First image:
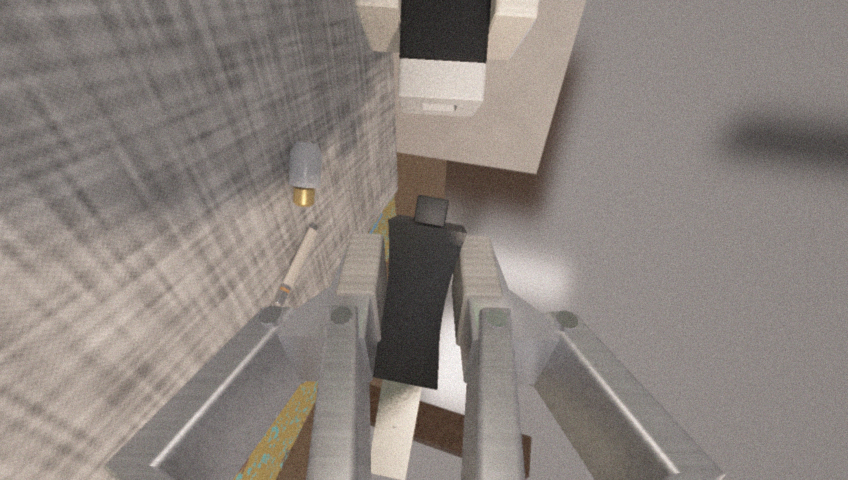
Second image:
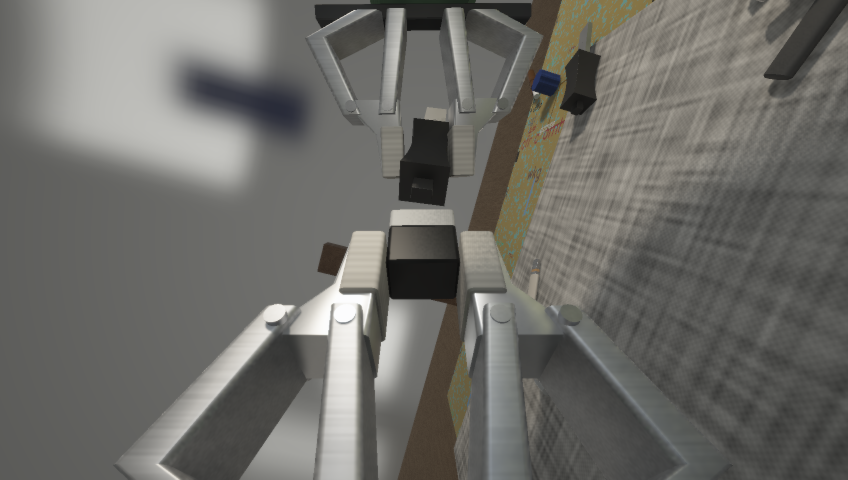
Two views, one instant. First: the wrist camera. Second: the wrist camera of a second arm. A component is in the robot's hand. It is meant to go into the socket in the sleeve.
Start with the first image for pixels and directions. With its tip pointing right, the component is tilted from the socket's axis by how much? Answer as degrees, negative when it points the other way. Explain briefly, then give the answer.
Tip at (433, 197)
50 mm back along its center line: (406, 358)
If it were straight, that would be at (424, 360)
The difference has a component of 18.1 px left
At about 3.23 px/mm, that's 18.1 / 3.23 = 5.6 mm
Its rear end leans asin(5.6 / 50) = 6° that way, so its tip points right
So: 6
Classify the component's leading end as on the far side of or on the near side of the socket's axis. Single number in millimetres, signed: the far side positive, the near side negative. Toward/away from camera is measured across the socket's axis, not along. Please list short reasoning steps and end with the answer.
The first image: tip at (433, 197), socket at (438, 107)
The second image: tip at (421, 194), socket at (422, 229)
Let g be the gap along the axis, d the offset away from the first image's camera, and s the offset to the right in the first image
s ≈ 0.0 mm
In the first image it looks 23.8 mm out along the axis: 0.97 g + 0.24 d = 23.8
In the second image it looks 14.5 mm out along the axis: 0.66 g - 0.75 d + 0.04 s = 14.5
Solving: g = 24.1 mm, d = 1.9 mm
So: 1.9
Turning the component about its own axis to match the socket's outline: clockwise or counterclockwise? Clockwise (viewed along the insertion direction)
clockwise
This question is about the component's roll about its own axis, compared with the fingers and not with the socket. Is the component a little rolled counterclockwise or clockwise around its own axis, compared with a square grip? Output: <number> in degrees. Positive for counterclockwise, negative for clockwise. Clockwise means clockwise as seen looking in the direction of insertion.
5
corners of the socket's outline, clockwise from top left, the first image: (421, 103), (457, 105), (455, 111), (421, 109)
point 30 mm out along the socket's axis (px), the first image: (432, 218)
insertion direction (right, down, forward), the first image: [0.05, -0.99, -0.15]
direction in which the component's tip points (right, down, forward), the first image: [0.16, -0.98, -0.15]
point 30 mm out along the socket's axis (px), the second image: (421, 183)
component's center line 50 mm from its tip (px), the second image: (431, 140)
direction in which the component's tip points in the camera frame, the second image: [-0.10, 0.67, -0.74]
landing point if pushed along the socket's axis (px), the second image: (422, 233)
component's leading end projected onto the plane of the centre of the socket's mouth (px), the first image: (438, 109)
